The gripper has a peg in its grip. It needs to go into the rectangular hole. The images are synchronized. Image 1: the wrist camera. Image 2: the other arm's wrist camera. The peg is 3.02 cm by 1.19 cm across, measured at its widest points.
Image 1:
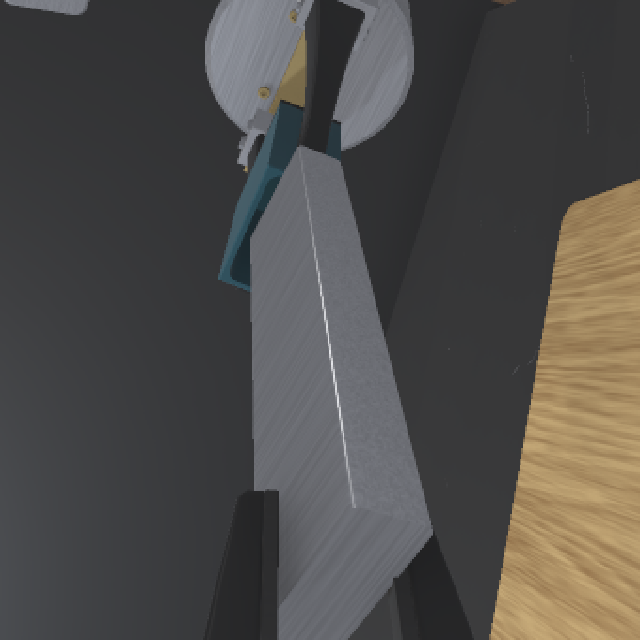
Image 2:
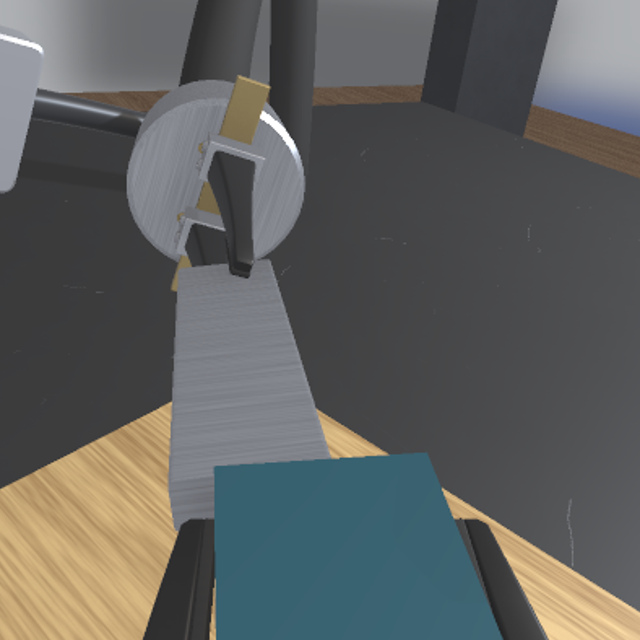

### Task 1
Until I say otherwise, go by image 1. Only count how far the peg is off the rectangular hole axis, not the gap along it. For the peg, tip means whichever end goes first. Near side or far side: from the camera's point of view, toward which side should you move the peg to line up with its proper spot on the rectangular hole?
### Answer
Far side
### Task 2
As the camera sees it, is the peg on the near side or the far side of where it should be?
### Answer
the near side
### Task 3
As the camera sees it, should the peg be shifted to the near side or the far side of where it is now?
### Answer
the far side
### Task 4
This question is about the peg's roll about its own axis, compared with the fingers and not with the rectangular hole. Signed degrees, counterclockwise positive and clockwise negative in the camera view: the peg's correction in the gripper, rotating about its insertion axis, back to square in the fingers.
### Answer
23°
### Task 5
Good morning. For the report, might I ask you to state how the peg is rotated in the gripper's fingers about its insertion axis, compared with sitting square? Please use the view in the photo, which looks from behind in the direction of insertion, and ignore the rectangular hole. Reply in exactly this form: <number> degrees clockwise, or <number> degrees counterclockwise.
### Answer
23 degrees clockwise
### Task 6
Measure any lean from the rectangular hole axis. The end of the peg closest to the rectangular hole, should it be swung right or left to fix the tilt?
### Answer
It should be swung right.
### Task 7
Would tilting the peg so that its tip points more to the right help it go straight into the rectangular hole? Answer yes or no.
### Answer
yes
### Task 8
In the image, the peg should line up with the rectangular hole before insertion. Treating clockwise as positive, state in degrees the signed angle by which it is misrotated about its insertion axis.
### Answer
+3°
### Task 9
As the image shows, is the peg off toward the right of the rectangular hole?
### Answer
Yes
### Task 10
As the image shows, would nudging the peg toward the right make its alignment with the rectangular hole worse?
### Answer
Yes
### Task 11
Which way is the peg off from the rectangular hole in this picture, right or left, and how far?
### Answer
Right, 3.3 mm
